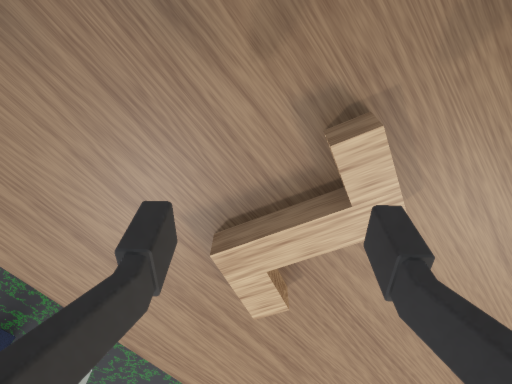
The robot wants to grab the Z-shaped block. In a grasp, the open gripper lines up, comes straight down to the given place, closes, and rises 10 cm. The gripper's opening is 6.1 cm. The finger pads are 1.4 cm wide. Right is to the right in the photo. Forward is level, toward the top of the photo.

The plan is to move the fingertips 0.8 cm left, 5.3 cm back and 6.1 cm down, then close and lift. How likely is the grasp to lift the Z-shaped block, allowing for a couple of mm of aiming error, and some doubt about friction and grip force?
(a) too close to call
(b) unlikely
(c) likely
b

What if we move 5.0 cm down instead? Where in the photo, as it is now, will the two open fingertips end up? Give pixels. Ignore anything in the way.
(201, 155) and (337, 158)
